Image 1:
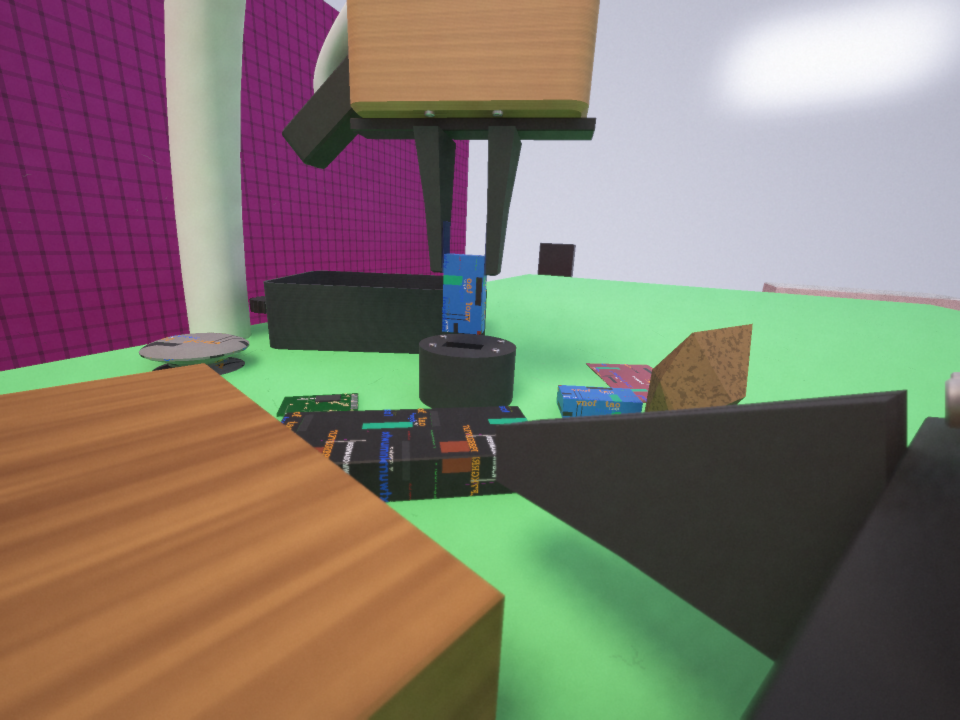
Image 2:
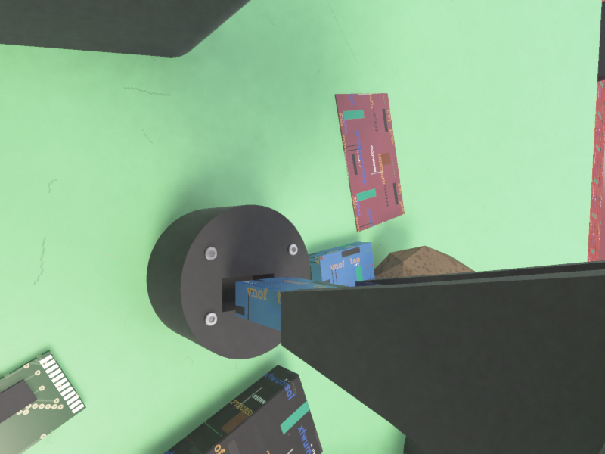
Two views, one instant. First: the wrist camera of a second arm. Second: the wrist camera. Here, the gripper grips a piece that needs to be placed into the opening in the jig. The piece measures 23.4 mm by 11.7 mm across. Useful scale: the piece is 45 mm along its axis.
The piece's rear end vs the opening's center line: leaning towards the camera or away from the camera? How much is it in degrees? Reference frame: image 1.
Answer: 0°
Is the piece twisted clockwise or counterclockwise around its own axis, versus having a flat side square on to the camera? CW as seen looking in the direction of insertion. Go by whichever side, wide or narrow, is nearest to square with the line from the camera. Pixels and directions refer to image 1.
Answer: Clockwise
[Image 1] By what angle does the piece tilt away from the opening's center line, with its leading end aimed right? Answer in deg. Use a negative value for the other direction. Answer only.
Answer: 0
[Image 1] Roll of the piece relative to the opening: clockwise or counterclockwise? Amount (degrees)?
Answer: 0°
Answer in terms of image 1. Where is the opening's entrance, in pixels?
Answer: (463, 345)
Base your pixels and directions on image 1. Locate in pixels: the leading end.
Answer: (463, 331)
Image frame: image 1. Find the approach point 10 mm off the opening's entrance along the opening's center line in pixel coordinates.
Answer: (463, 329)
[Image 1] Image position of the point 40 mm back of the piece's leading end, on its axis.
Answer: (466, 263)
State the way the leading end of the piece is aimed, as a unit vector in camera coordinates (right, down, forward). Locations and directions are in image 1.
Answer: [-0.05, 0.96, 0.28]
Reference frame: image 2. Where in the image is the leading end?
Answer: (262, 294)
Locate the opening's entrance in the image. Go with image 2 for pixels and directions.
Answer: (249, 291)
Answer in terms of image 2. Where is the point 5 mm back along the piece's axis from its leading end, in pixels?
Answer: (270, 296)
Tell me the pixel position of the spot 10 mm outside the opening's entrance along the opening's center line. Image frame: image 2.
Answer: (264, 295)
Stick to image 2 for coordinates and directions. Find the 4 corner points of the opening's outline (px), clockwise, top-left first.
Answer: (221, 278), (274, 273), (274, 303), (221, 312)
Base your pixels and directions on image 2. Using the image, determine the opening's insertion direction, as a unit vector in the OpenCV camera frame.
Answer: [-0.65, 0.00, 0.76]
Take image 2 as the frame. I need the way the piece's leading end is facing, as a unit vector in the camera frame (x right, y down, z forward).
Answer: [-0.66, 0.00, 0.75]
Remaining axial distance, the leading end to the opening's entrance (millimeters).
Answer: 8.9 mm
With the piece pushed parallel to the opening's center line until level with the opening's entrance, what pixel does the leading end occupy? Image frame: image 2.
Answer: (249, 291)
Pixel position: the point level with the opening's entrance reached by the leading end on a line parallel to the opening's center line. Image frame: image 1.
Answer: (462, 345)
